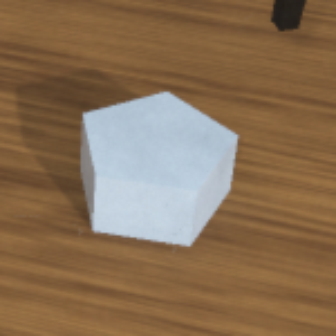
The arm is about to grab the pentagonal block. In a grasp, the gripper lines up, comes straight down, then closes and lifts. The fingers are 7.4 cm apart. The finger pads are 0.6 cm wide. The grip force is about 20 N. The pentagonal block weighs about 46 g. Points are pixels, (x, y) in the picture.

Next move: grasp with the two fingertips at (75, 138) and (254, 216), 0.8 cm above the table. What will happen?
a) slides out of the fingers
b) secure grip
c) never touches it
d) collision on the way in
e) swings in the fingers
b
